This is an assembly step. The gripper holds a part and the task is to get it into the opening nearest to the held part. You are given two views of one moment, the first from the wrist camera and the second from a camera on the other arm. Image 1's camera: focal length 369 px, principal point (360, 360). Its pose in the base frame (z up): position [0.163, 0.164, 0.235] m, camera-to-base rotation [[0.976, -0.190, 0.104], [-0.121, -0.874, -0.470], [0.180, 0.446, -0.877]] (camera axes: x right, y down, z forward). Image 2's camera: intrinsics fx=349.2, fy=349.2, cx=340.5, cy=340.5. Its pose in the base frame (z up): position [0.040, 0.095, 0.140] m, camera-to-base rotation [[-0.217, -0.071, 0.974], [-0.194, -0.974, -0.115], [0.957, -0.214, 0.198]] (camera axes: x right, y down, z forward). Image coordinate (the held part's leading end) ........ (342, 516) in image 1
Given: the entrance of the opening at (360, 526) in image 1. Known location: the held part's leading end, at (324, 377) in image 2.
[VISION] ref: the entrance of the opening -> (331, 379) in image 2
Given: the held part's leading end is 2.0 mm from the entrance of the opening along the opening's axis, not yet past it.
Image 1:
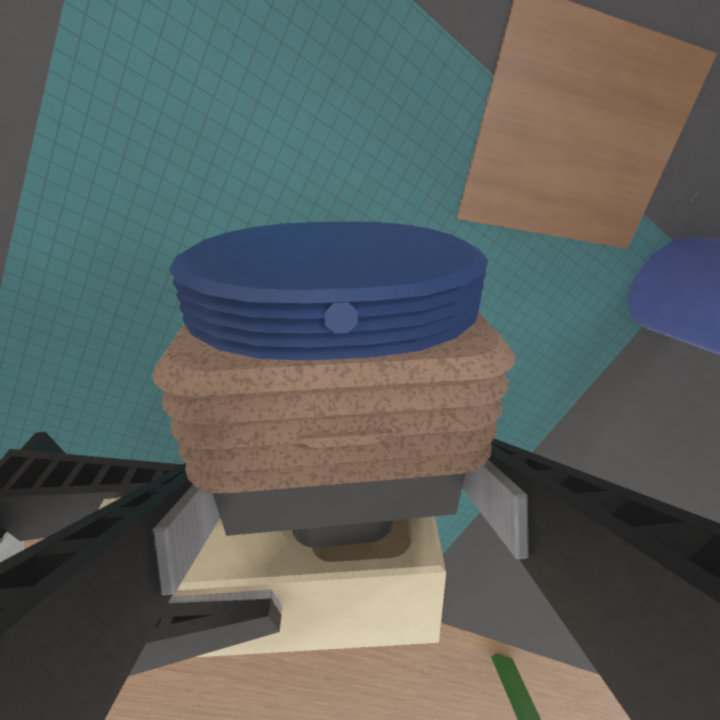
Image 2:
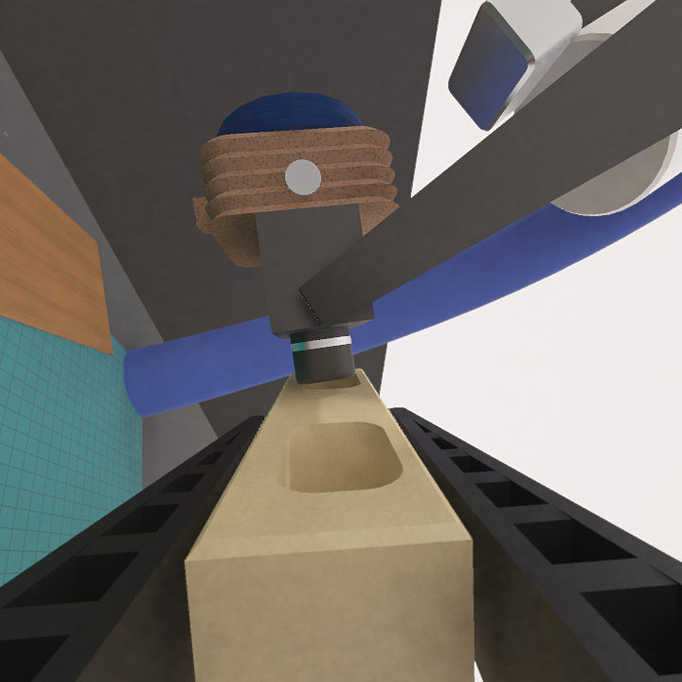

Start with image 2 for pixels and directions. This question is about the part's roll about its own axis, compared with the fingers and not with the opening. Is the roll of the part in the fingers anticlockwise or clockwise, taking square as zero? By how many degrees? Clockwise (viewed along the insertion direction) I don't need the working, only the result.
anticlockwise, 1 deg
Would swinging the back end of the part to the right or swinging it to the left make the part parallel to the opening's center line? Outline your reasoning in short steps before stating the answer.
Tip at (324, 377)
50 mm back along its center line: (304, 237)
If it were straight, that would be at (317, 232)
The difference has a component of 12.7 px to the left
At about 2.88 px/mm, that's 12.7 / 2.88 = 4.4 mm
Its back end leans asin(4.4 / 50) = 5° that way, so its tip points to the right
So: right
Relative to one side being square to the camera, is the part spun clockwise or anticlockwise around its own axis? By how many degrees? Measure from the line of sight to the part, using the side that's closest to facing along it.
anticlockwise, 4 deg
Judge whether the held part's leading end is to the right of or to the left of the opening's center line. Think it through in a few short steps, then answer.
Tip at (324, 377), opening at (331, 379)
Gap along the axis ≈ 2.0 mm
Pushed straight in, it lands at (324, 383)
Its miss has a component of 6.8 px to the left
Scale that way ≈ 2.77 px/mm
Offset = 6.8 / 2.77 = 2.5 mm
So: left
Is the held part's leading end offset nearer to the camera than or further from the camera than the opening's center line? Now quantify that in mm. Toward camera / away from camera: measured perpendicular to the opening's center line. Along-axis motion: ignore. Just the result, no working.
nearer, 5.5 mm
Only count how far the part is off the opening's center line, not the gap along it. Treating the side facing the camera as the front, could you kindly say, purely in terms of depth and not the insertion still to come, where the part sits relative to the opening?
In front of it
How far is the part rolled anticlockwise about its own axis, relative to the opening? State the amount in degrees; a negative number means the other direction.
5
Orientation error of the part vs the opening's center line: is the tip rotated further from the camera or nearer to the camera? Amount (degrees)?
nearer, 6 deg
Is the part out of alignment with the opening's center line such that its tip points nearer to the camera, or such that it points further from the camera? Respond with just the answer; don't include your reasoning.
nearer
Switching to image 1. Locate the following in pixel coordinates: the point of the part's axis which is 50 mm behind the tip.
(337, 383)
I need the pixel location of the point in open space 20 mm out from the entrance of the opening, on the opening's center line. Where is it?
(354, 487)
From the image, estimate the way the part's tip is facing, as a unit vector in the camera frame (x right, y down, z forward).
[0.00, 0.85, 0.52]
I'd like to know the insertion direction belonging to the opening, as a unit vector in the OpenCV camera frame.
[0.09, 0.80, 0.60]
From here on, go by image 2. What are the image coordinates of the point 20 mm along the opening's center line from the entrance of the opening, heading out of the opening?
(328, 325)
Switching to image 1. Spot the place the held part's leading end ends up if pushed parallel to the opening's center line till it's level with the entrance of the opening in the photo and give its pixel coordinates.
(343, 519)
